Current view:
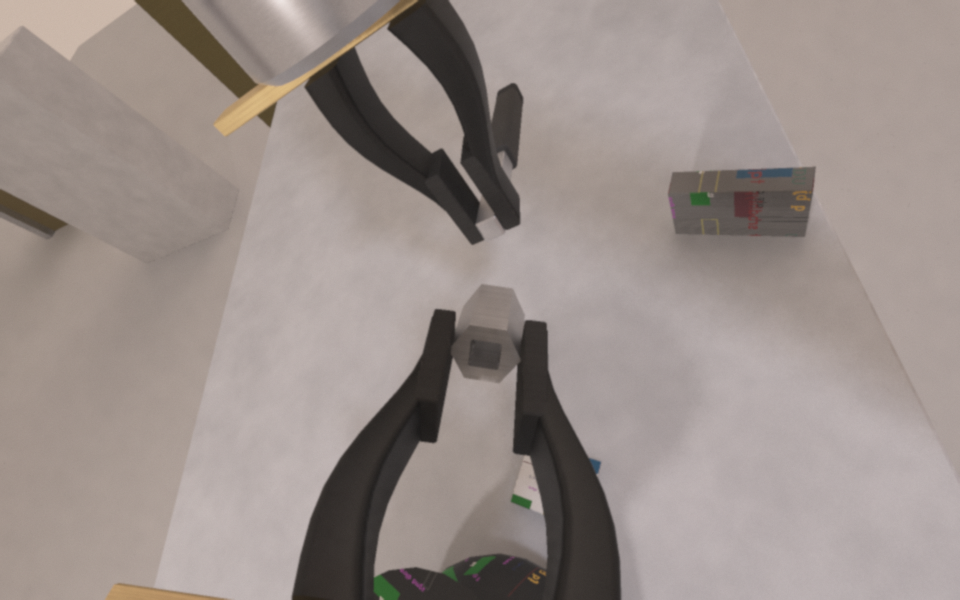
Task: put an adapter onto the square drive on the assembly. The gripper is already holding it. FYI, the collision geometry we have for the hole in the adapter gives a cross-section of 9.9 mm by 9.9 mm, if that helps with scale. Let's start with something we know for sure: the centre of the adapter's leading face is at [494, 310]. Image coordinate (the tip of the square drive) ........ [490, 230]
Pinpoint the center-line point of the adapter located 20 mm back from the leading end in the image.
[488, 337]
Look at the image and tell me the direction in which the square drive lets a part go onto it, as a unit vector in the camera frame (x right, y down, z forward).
[0.11, -0.65, 0.75]
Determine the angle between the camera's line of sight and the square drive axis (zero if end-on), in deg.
33
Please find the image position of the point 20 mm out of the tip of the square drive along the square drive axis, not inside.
[485, 258]
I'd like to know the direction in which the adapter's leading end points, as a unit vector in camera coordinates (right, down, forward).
[0.13, -0.45, 0.89]
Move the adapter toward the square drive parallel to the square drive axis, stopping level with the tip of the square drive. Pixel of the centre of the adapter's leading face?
[500, 254]
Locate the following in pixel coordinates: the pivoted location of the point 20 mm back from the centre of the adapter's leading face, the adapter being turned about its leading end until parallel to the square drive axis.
[489, 349]
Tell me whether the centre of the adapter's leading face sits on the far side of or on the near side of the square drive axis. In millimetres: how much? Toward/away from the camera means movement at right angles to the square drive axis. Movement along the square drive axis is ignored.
11 mm to the far side
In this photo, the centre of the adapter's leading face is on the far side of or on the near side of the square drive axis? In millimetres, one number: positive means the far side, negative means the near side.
+11
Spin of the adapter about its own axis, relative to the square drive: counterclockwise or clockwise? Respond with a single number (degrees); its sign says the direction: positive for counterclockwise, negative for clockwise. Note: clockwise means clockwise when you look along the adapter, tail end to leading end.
-34
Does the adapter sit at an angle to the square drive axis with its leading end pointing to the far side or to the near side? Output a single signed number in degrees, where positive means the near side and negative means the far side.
-14
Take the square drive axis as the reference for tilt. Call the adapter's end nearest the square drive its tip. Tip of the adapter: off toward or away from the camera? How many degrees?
Away, 14°
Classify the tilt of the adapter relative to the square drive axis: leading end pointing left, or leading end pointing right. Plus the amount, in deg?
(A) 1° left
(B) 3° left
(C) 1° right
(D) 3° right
D
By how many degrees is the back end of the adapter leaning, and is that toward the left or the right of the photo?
3°, toward the left.
